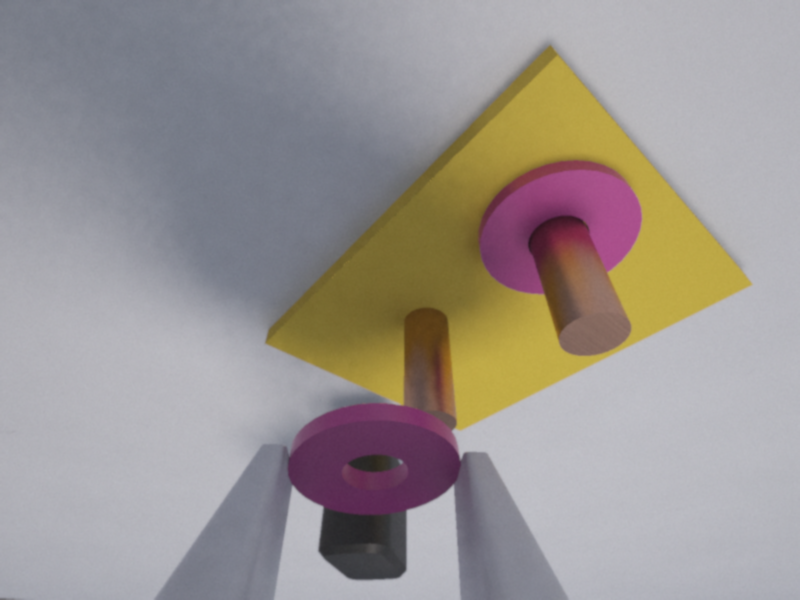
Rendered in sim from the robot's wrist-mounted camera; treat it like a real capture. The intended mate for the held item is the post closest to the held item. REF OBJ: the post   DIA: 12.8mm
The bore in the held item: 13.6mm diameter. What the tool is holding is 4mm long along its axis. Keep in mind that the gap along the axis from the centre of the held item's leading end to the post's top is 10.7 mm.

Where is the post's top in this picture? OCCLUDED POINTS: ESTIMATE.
(430, 424)

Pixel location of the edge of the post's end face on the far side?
(429, 436)

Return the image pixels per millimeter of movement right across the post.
4.2

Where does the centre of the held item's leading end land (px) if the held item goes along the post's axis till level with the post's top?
(377, 410)

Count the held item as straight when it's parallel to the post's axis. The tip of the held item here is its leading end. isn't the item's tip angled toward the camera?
no

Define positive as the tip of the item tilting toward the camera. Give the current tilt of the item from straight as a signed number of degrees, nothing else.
-7.7

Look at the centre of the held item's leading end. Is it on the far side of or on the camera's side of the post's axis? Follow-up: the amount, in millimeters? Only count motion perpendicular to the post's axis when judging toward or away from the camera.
Camera's side, 7 mm

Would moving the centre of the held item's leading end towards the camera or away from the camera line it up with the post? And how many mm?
Away, 7 mm

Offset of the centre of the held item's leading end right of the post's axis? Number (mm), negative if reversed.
-12

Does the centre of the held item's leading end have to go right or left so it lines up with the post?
Right

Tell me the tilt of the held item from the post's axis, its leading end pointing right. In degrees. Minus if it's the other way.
-3.1
